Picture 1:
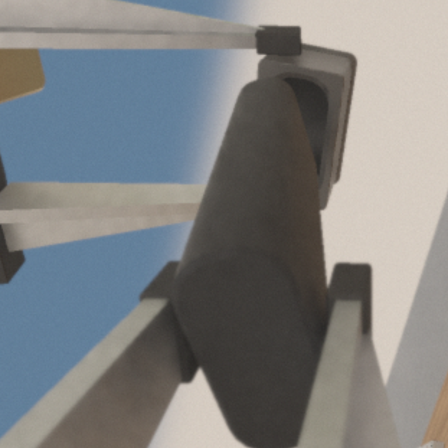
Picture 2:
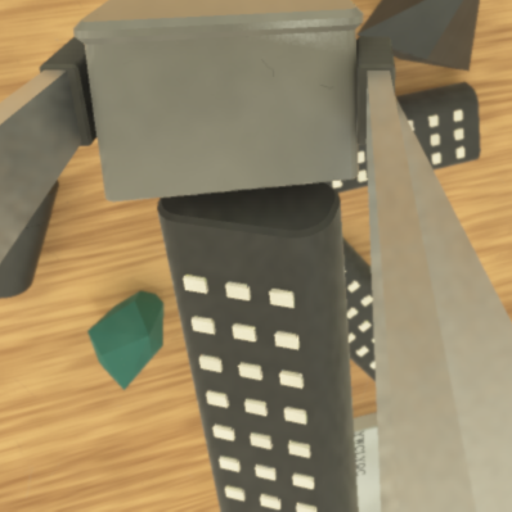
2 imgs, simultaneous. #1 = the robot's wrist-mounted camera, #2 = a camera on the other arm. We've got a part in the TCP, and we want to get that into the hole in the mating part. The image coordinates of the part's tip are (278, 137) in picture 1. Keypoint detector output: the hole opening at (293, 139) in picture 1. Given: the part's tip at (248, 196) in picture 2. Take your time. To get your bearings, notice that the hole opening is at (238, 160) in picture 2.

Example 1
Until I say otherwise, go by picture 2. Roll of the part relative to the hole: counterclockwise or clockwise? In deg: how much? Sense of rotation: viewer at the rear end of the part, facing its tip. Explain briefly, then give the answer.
Across its tip, its midline runs from (169, 186) to (331, 207)
Matched to the hole, that would run from (158, 208) to (334, 185)
So it's rolled about 23° counterclockwise
Answer: counterclockwise, 23°

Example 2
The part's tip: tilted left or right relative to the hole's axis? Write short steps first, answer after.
Tip at (248, 196)
50 mm back along its center line: (270, 362)
If it were straight, that would be at (261, 390)
The difference has a component of 11.0 px right
At about 4.28 px/mm, that's 11.0 / 4.28 = 2.6 mm
Its rear end leans asin(2.6 / 50) = 3° that way, so its tip points left
Answer: left

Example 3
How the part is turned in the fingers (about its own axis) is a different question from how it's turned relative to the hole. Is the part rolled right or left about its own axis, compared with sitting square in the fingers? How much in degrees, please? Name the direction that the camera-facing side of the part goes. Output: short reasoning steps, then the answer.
Across its tip, its midline runs from (169, 186) to (331, 207)
Square in the fingers, that would run from (161, 199) to (335, 194)
So it's rolled about 13° left
Answer: left, 13°

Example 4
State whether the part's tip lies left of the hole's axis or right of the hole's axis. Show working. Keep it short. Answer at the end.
Tip at (248, 196), hole at (238, 160)
Gap along the axis ≈ 6.6 mm
Pushed straight in, it lands at (246, 168)
Its miss has a component of 7.5 px right
Scale that way ≈ 4.79 px/mm
Offset = 7.5 / 4.79 = 1.6 mm
Answer: right

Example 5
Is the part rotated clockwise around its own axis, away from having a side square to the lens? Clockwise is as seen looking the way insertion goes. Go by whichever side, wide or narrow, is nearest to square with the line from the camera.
no

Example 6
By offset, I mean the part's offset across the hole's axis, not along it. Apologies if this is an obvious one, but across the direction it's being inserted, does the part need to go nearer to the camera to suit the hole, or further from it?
further

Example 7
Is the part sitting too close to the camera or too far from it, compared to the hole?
Too close

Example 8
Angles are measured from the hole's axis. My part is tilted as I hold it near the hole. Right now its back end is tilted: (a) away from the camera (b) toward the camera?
a

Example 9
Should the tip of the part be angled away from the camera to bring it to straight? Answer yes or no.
yes

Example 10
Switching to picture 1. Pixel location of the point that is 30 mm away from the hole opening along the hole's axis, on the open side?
(277, 166)

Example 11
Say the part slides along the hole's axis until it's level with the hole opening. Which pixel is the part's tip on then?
(281, 131)

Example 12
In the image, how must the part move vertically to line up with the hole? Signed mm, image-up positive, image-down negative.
-2.6 mm
